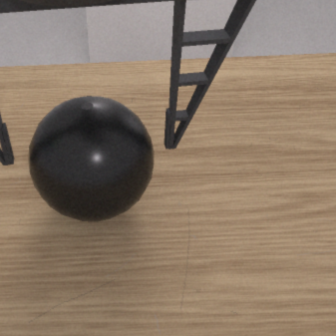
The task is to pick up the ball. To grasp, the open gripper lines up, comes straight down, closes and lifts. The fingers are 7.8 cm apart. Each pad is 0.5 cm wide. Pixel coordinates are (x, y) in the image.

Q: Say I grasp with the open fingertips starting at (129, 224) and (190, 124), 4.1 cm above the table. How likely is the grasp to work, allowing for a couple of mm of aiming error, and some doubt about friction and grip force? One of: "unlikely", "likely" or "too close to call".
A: unlikely
